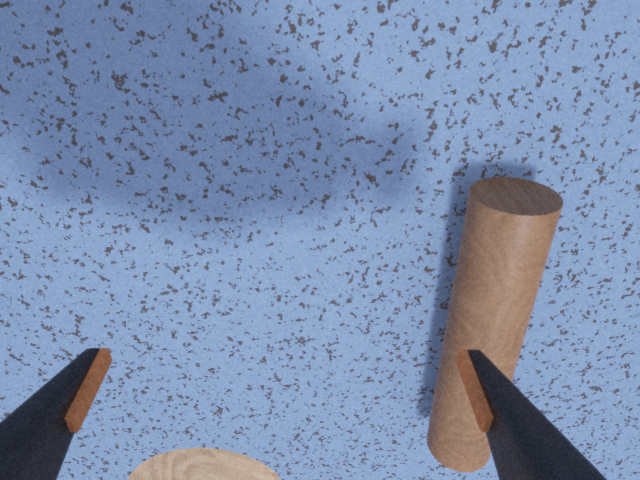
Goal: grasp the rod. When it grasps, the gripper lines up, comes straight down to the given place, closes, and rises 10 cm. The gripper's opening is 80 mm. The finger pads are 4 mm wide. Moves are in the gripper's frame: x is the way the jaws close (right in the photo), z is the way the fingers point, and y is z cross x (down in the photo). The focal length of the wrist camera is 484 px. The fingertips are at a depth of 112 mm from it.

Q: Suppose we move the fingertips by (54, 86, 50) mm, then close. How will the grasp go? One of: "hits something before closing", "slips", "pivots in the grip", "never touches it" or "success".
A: success

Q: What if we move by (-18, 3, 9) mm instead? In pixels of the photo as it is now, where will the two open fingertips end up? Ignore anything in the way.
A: (53, 334) and (374, 336)

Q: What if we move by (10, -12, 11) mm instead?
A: (158, 283) and (493, 286)

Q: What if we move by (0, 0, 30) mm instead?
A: (148, 277) and (429, 279)
